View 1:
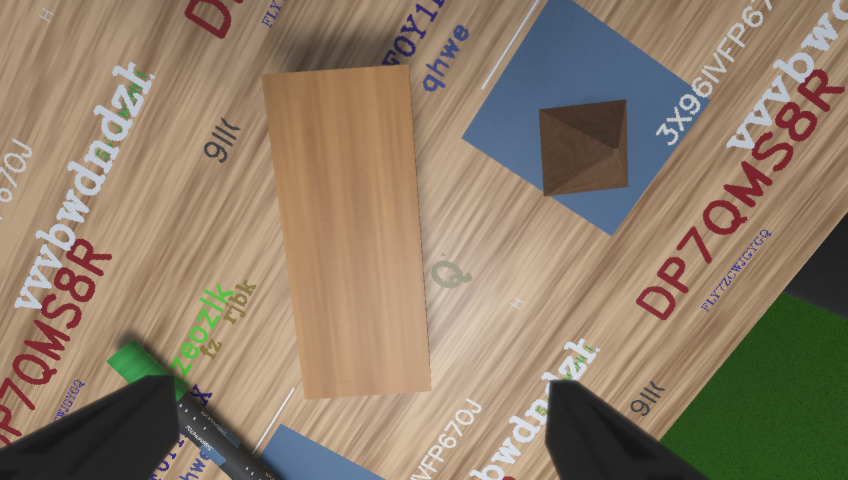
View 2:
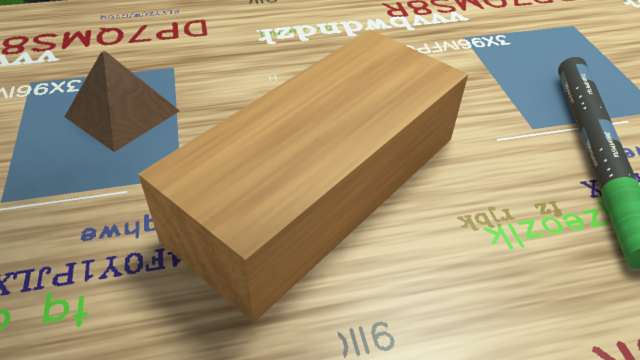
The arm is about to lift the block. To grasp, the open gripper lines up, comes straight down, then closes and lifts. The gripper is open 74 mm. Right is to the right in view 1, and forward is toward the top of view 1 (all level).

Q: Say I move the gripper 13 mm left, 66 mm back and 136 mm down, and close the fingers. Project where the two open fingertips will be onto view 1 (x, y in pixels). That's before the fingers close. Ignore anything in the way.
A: [298, 374] and [442, 375]

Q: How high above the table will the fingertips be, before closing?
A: 22 mm

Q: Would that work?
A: Yes.
